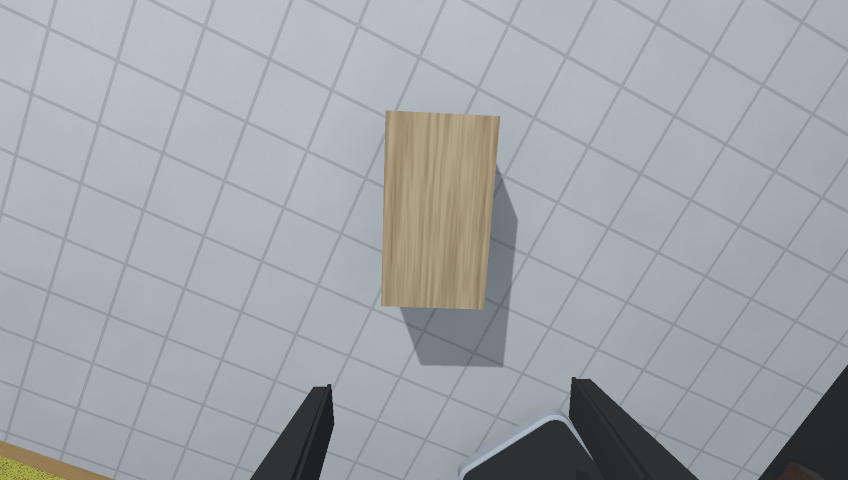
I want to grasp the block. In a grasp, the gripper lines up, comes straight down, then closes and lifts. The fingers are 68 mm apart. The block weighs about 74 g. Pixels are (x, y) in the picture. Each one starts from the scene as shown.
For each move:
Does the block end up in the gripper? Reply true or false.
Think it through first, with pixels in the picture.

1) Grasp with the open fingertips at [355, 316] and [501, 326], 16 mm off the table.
Way in: clear.
Between the pads: nothing. They close 10 mm to the side of it.
Answer: false

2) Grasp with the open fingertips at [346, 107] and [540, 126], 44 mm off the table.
Way in: clear.
Between the pads: nothing. They close 3 mm short of it.
Answer: false
